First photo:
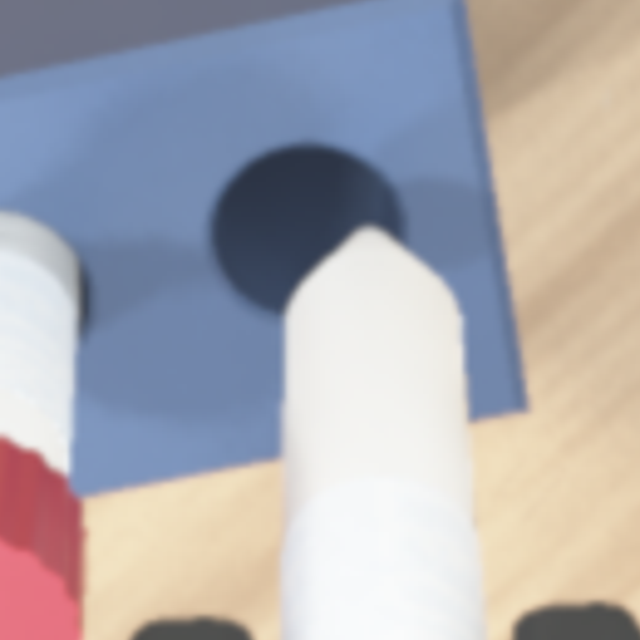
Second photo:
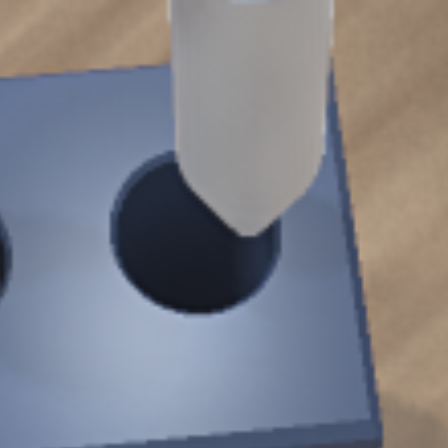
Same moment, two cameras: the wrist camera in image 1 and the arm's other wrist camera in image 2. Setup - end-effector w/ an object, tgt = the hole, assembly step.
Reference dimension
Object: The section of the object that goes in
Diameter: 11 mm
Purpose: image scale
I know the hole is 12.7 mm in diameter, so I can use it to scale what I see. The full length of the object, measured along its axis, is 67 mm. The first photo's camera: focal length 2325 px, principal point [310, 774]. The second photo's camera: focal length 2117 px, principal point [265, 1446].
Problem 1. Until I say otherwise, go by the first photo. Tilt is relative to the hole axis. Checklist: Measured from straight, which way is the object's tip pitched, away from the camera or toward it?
The tip is pitched 2.6° toward the camera.

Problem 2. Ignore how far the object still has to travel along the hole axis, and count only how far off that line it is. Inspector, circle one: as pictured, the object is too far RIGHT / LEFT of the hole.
Right

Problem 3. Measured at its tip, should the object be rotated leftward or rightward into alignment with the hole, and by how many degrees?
Leftward, 3.1°
